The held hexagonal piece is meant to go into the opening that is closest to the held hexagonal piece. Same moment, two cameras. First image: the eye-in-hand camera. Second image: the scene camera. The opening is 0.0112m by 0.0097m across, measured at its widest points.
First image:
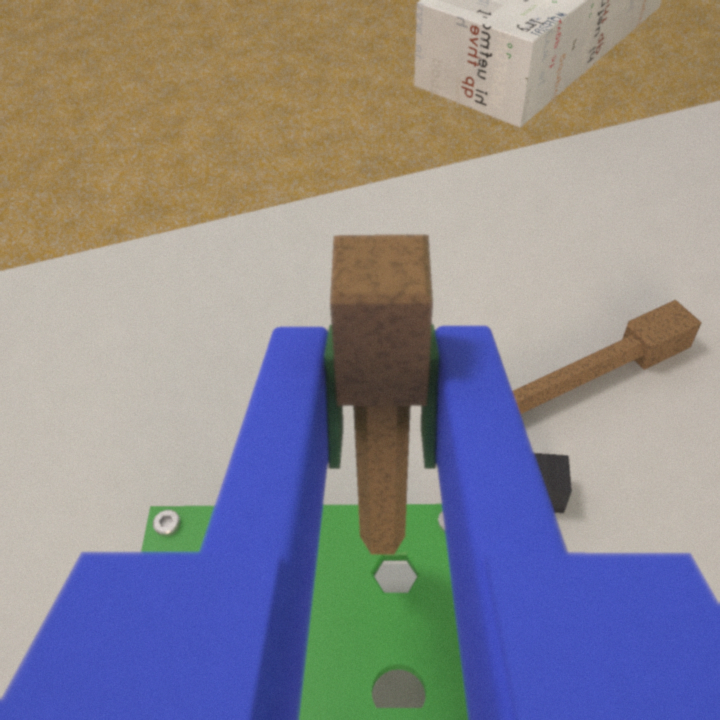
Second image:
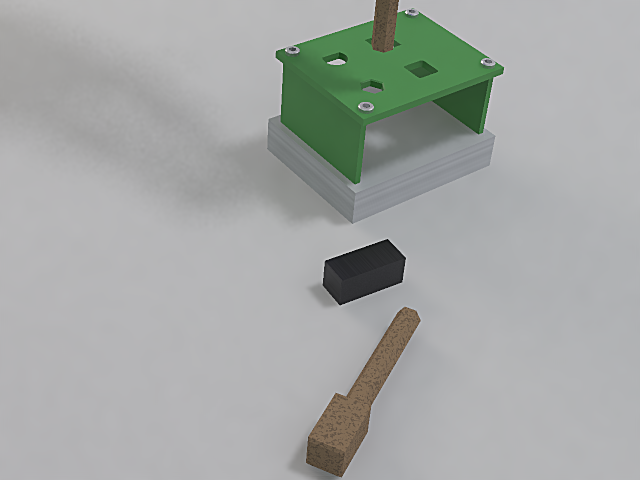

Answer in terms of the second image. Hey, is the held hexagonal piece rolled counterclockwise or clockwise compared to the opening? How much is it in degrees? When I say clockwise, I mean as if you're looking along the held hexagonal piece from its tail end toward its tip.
Clockwise, 1°
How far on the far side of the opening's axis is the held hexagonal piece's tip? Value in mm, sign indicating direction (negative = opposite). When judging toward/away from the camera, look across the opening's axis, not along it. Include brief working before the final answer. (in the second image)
The second image: tip at (382, 46), opening at (372, 86)
The first image: tip at (382, 536), opening at (395, 572)
Let g be the gap along the axis, d the offset away from the second image's camera, and s the offset to the right in the second image
s ≈ 2.2 mm
In the second image it looks 17.3 mm out along the axis: 0.85 g + 0.53 d = 17.3
In the first image it looks 7.7 mm out along the axis: 0.42 g - 0.7 d + 0.58 s = 7.7
Solving: g = 19.0 mm, d = 2.2 mm
Answer: 2.2
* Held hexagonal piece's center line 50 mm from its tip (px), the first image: (381, 401)
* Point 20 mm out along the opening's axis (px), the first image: (396, 533)
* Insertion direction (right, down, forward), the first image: [0.02, 0.65, 0.76]
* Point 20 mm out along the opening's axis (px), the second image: (376, 46)
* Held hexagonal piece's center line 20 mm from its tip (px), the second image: (386, 5)
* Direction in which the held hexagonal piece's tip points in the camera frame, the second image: [-0.06, 0.76, 0.64]
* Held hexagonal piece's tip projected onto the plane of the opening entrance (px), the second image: (377, 84)
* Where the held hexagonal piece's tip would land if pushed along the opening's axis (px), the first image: (382, 573)
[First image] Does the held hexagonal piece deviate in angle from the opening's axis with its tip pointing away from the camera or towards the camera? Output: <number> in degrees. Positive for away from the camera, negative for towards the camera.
0
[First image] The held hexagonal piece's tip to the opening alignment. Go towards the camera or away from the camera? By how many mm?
Away, 0.3 mm
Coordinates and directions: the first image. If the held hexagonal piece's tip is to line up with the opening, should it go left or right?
Right
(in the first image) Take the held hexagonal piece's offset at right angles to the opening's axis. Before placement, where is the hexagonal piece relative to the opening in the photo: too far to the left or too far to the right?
It's too far to the left.
